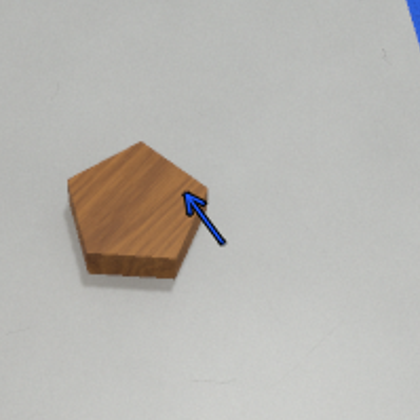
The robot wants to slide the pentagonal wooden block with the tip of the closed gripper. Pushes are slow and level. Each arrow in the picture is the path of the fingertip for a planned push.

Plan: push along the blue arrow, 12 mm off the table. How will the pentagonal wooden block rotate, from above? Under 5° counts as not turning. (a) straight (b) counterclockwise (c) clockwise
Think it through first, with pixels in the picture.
The push goes from [222, 242] to [186, 194].
In the picture, it goes mostly up.
The center of mass is at [135, 214].
The push's line passes right of the center of mass.
Pushing up, right of the center of mass, turns it counterclockwise.
Answer: b
